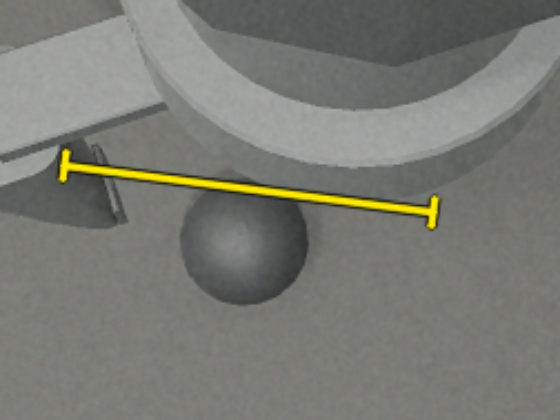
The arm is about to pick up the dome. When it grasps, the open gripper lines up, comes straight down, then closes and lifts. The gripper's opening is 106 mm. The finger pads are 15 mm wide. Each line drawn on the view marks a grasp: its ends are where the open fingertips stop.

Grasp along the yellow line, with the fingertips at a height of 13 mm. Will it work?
No.
